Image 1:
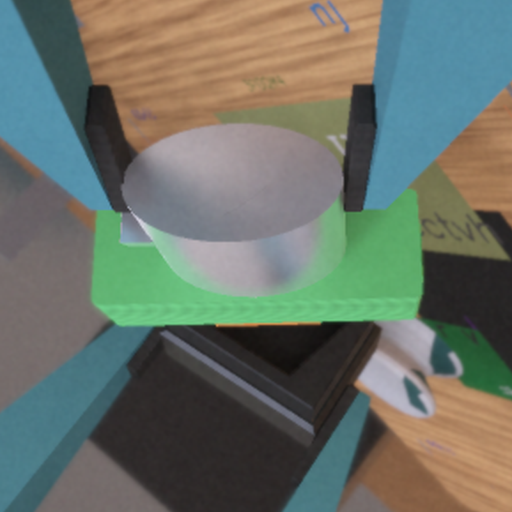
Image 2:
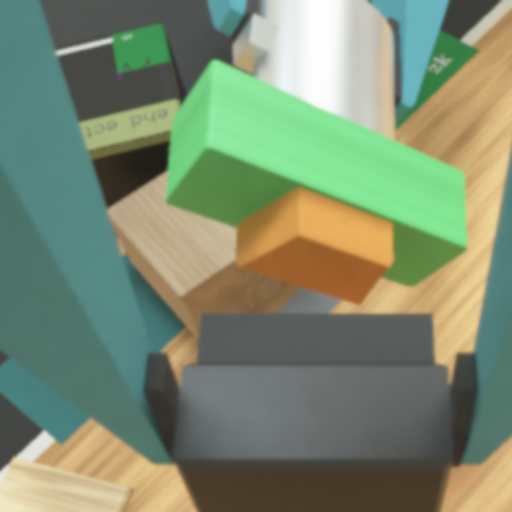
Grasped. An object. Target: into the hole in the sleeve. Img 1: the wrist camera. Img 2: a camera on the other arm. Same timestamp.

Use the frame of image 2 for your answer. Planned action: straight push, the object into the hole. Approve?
No. Tilt the object's rear end 8° away from the camera, pivoting on its tip. Roll it 33° clockwise, as seen from its rear end. Then guide it straight in.
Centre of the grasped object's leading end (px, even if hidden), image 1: [268, 285]
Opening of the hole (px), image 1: [270, 313]
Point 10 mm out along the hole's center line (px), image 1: [269, 293]
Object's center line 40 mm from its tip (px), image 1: [239, 205]
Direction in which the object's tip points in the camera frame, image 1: [0.09, 0.34, 0.94]
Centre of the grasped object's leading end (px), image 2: [323, 270]
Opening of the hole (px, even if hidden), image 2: [320, 353]
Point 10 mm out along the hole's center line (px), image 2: [321, 297]
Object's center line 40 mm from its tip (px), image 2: [326, 59]
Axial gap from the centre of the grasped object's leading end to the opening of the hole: 14.8 mm
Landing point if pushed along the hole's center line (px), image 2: [321, 351]
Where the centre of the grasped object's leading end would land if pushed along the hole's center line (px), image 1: [269, 315]
